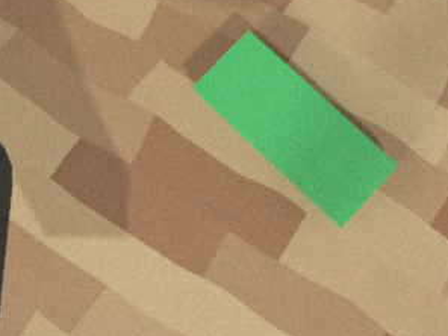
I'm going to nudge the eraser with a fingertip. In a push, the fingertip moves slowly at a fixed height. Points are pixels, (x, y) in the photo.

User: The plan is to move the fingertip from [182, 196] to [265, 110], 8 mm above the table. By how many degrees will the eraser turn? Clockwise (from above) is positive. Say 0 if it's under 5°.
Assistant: 36
